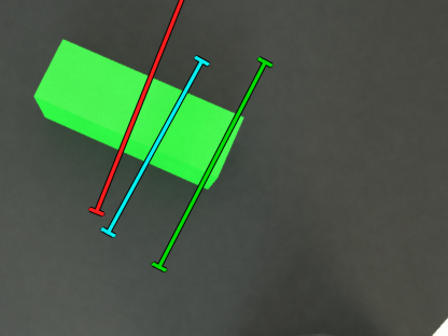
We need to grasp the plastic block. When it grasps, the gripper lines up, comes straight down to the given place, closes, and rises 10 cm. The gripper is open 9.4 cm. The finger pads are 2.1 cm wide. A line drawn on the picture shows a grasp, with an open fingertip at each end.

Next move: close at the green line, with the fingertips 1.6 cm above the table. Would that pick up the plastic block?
Yes
